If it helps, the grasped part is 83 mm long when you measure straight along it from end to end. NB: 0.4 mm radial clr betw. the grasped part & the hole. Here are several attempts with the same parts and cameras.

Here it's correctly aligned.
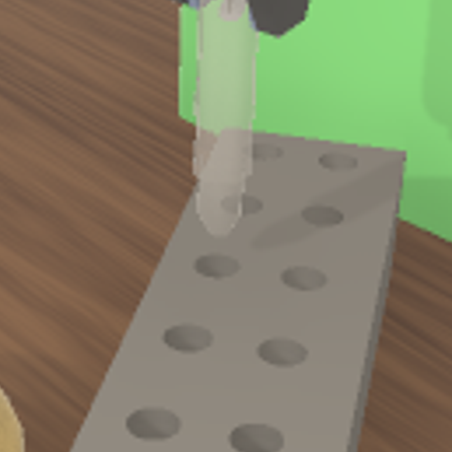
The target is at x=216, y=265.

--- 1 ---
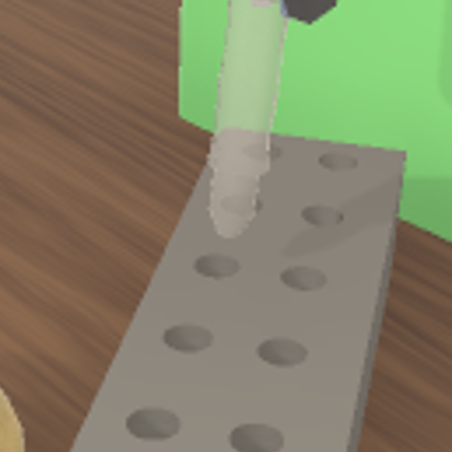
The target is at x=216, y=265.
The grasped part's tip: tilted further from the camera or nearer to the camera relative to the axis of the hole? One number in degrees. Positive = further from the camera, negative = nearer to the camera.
-10

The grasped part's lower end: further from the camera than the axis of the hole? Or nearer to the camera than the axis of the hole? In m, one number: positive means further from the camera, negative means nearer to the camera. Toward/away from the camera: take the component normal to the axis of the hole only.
-0.0076

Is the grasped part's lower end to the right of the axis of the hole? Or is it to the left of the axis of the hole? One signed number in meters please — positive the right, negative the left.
0.0019

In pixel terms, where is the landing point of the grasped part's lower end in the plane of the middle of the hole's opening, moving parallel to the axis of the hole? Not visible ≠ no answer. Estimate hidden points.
x=225, y=285

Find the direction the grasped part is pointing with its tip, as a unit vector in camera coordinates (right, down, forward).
[-0.14, 0.90, 0.41]

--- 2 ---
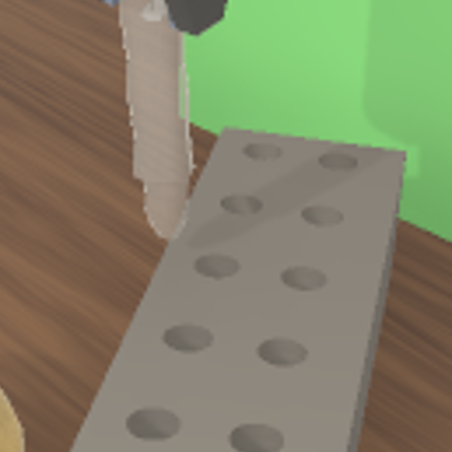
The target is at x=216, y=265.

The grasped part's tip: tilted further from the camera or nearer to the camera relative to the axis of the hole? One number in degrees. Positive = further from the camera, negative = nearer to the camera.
-5

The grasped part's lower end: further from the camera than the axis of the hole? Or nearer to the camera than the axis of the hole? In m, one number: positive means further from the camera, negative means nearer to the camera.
0.0026

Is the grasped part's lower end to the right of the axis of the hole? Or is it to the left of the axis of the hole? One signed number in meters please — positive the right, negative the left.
-0.0099

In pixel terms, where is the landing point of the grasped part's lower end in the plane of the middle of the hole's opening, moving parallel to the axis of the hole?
x=169, y=257

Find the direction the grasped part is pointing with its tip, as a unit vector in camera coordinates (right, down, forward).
[0.03, 0.87, 0.49]

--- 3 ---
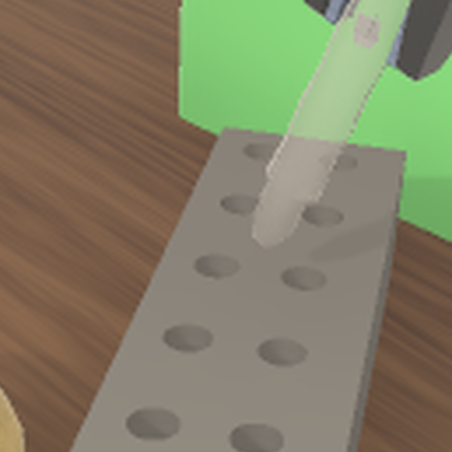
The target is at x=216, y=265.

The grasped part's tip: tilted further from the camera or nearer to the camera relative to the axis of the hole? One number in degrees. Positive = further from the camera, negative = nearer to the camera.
0

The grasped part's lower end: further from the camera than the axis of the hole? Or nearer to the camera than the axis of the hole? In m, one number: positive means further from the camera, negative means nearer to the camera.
-0.0062

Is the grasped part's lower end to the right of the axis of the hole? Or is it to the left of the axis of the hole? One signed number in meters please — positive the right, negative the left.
0.0091

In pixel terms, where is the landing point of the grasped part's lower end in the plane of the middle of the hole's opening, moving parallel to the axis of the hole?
x=260, y=284

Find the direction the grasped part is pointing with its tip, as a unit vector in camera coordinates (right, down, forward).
[-0.40, 0.75, 0.53]

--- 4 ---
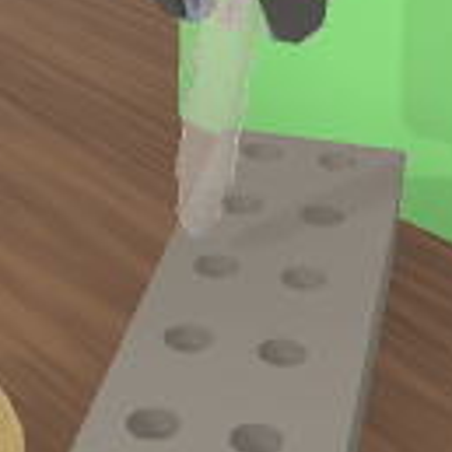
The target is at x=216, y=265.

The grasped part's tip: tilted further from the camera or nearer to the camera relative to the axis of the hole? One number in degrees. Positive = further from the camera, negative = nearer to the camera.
5

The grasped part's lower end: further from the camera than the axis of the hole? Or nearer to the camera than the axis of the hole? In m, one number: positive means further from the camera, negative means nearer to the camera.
-0.0002

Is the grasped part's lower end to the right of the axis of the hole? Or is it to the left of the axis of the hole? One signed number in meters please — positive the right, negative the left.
-0.0045

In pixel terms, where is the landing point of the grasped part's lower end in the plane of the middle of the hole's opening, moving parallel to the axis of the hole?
x=194, y=265

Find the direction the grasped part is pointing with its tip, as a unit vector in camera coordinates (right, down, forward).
[-0.16, 0.77, 0.62]

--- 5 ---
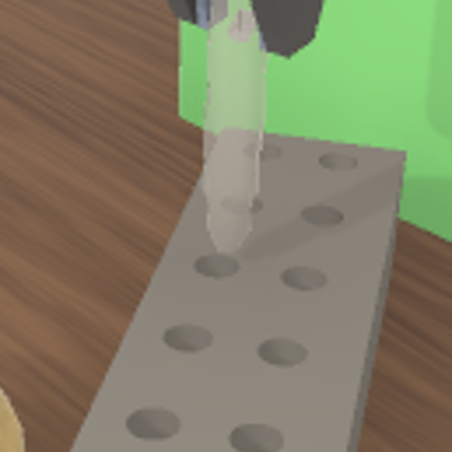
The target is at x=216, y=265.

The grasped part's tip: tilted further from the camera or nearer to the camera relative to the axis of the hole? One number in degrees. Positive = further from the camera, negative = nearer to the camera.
0

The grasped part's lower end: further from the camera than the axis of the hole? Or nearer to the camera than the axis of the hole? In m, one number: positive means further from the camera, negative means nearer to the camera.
-0.0003

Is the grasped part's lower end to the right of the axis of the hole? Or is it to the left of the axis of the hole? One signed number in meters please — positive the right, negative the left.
0.0019

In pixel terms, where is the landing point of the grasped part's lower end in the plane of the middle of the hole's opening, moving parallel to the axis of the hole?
x=226, y=267

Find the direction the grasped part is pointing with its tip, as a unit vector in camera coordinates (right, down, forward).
[-0.07, 0.82, 0.57]

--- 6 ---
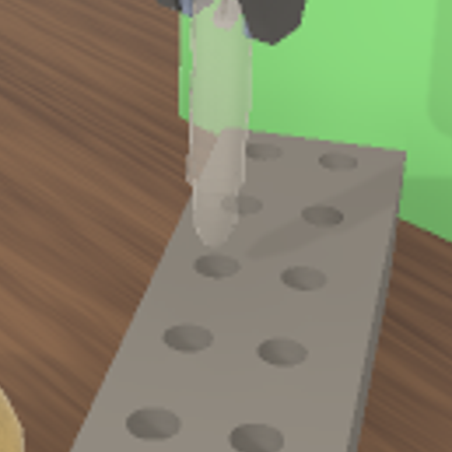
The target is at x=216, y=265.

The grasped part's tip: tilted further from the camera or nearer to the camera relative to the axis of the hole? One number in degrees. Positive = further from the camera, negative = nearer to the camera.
0

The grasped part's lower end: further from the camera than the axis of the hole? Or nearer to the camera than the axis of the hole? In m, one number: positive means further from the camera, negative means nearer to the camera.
-0.0041

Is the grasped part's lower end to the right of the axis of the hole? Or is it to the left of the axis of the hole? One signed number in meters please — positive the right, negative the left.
-0.0010

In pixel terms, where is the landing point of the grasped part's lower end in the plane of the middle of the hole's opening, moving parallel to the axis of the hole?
x=211, y=276

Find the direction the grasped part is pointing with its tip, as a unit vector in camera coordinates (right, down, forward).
[-0.07, 0.82, 0.57]

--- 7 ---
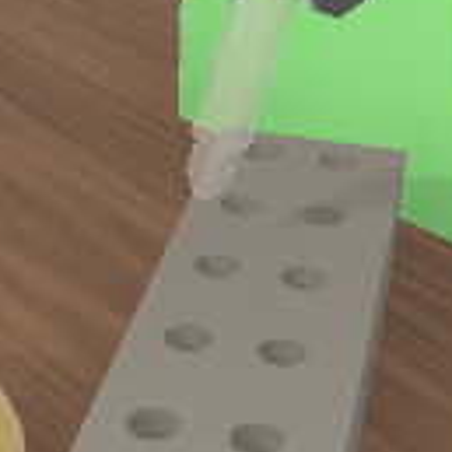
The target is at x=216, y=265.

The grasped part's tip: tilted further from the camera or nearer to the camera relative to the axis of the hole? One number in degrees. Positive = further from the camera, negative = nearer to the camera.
6

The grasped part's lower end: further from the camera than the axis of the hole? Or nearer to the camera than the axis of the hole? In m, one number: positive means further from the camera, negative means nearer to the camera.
-0.0002

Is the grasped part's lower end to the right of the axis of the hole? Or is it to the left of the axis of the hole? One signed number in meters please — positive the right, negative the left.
-0.0035

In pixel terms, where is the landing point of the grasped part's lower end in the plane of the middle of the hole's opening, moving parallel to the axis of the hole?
x=199, y=265

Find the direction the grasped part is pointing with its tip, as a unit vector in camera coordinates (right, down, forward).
[-0.28, 0.72, 0.63]
